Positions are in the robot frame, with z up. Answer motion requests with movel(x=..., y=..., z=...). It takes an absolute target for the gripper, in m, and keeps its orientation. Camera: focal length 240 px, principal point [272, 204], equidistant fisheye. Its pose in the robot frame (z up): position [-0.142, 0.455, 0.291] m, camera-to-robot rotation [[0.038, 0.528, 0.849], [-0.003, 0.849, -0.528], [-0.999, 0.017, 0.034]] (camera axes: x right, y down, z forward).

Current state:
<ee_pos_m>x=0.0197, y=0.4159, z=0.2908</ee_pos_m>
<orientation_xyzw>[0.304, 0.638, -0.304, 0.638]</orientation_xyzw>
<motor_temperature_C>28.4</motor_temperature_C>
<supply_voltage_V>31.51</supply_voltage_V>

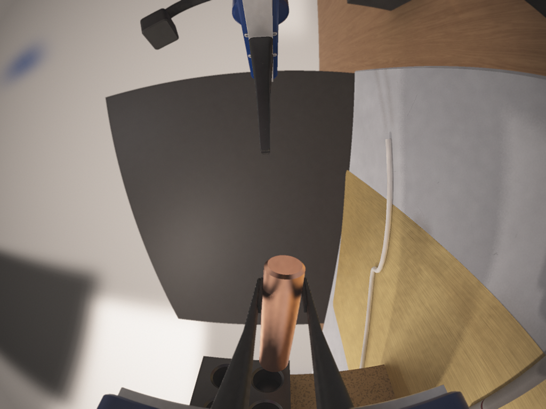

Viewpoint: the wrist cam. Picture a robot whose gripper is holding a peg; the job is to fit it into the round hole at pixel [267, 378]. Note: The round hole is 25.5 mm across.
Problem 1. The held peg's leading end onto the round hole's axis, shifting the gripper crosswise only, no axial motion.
movel(x=0.0125, y=0.4247, z=0.2964)
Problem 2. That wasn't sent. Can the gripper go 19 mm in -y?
movel(x=0.0197, y=0.3969, z=0.2908)
